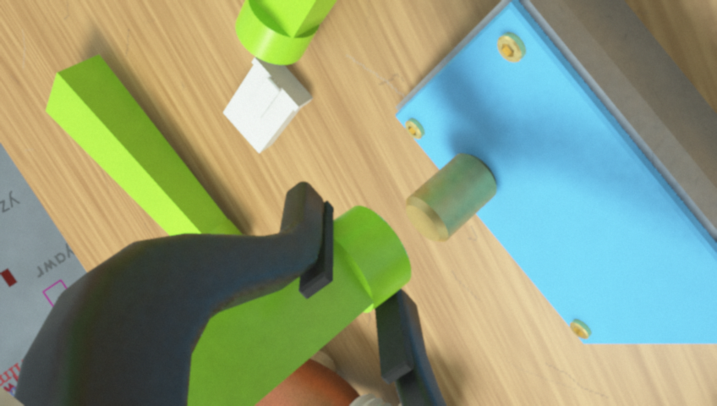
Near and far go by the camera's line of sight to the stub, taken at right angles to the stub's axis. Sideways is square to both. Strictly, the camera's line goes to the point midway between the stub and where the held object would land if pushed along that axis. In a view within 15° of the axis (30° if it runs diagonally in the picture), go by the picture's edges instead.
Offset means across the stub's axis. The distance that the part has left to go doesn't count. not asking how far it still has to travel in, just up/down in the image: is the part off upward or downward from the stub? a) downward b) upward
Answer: b
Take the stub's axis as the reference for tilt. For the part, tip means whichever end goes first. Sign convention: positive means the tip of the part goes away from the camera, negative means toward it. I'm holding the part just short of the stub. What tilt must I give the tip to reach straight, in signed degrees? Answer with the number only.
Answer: -5
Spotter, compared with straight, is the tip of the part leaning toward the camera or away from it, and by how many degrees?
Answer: Away from the camera, 5°
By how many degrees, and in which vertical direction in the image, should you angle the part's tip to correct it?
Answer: 6° up
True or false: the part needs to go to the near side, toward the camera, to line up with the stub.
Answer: False
